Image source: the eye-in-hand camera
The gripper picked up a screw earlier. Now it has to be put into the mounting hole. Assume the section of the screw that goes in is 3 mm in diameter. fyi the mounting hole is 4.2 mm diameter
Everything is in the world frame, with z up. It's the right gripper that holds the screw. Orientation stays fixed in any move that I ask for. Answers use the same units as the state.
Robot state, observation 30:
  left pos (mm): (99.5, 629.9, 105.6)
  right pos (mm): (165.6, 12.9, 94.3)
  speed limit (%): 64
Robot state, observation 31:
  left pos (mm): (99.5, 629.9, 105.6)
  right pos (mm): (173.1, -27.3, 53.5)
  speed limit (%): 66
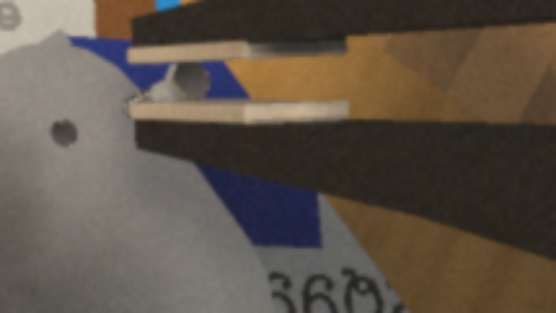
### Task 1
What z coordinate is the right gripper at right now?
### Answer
53.5 mm

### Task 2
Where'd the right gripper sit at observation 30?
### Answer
(165.6, 12.9, 94.3)

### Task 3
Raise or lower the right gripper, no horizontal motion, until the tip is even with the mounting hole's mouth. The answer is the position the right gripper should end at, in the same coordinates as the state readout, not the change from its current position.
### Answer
(173.1, -27.3, 37.1)

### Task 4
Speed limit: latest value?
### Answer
66%
